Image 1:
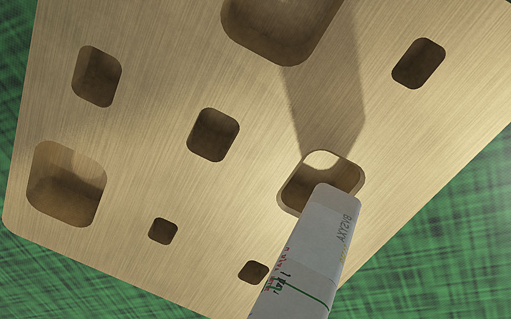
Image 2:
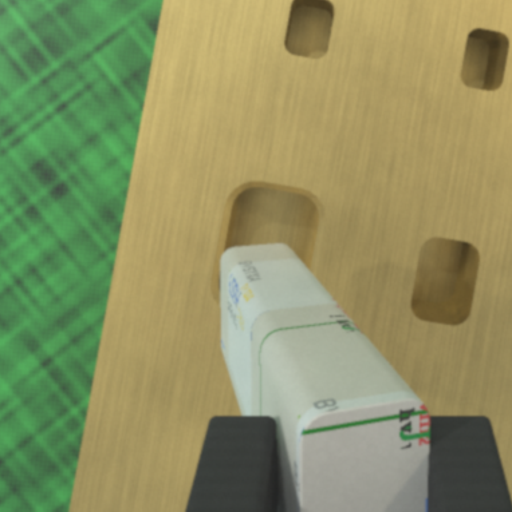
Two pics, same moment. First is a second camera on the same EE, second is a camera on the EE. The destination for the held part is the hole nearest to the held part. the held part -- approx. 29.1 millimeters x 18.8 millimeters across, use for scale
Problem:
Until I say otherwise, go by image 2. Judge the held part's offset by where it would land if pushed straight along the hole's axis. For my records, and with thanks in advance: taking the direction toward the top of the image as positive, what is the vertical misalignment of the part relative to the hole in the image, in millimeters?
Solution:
-6.7 mm
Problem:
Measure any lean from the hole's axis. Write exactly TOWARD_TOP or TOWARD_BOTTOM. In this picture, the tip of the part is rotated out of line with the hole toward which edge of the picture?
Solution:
TOWARD_TOP
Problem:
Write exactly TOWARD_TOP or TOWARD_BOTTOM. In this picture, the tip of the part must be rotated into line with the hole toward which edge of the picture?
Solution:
TOWARD_BOTTOM
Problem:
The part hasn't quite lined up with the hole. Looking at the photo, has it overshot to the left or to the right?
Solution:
It has overshot to the left.
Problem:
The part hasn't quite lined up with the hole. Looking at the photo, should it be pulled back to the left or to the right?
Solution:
It should be pulled back to the right.
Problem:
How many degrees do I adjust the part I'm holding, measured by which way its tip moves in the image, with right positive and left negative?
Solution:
15°
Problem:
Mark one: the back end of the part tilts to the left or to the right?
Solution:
right
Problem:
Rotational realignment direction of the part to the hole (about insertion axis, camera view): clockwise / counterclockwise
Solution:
clockwise
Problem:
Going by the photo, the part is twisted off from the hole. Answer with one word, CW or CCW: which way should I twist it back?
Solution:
CW
